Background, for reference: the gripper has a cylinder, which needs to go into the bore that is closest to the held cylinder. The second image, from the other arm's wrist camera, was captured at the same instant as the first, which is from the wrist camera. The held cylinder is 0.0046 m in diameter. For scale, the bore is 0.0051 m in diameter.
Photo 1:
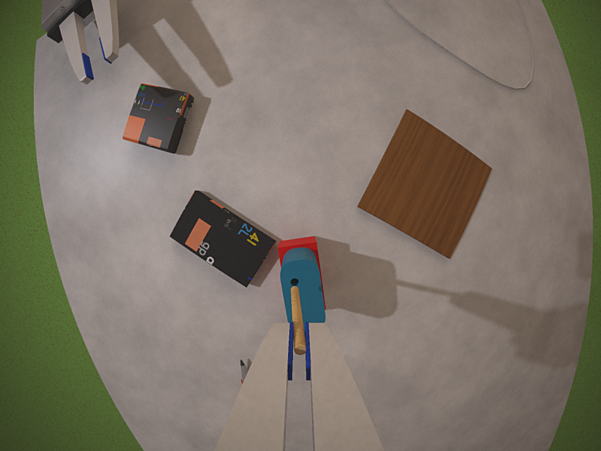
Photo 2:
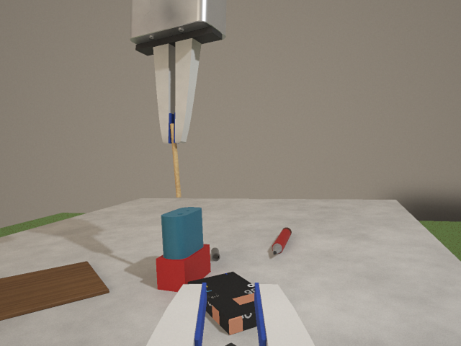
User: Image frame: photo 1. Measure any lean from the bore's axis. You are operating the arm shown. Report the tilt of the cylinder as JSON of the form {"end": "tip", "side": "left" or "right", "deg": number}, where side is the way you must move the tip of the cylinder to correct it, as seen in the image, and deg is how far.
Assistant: {"end": "tip", "side": "right", "deg": 2}
